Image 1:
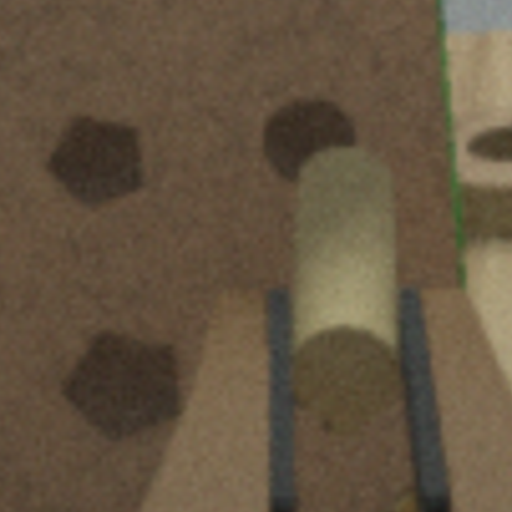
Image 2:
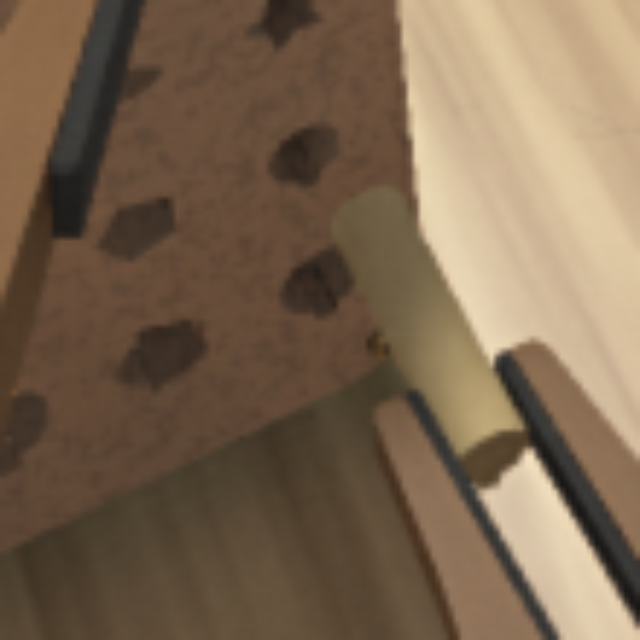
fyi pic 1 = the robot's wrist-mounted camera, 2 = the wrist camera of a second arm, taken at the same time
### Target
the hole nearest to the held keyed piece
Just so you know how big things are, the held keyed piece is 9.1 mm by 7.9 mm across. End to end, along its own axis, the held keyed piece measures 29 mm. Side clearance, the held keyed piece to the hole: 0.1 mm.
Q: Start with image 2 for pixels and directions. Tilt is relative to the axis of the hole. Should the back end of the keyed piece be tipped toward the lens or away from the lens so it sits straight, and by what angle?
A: Toward the lens, 2.4°

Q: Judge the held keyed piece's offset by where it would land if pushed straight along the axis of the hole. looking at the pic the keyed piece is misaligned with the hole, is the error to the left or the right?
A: to the right

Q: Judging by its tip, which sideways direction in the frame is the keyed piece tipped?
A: Right

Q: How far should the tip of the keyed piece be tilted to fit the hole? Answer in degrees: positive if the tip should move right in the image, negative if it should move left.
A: -2.8°

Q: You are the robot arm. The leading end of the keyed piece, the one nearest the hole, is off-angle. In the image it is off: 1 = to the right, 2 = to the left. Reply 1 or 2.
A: 1

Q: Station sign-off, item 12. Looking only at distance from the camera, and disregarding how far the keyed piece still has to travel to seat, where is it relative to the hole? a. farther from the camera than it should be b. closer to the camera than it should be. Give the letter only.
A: a

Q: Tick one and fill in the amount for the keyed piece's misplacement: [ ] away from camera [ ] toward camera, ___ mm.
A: Away from camera, 1.3 mm

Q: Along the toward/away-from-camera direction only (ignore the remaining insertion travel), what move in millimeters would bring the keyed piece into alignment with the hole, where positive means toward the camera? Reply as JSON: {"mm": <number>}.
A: {"mm": 1.3}

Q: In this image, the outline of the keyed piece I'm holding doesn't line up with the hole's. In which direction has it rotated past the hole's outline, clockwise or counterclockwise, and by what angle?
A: Clockwise, 5.0°.

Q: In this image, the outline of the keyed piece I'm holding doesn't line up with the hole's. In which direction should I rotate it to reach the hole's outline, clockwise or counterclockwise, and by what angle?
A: Counterclockwise, 5.0°.

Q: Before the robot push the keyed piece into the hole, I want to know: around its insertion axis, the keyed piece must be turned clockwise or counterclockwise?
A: Counterclockwise
